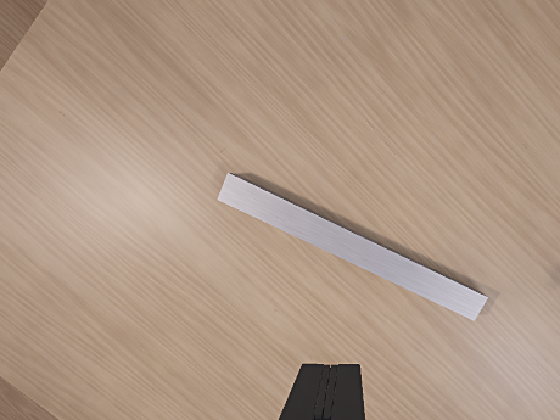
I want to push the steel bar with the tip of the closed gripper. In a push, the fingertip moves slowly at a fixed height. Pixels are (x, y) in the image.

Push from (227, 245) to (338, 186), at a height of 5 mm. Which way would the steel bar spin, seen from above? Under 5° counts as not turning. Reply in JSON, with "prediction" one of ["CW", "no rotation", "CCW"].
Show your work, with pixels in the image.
In the image, it goes mostly right.
The center of mass is at (356, 248).
The push's line passes above the center of mass.
Pushing right, above the center of mass, turns it clockwise.
Answer: {"prediction": "CW"}
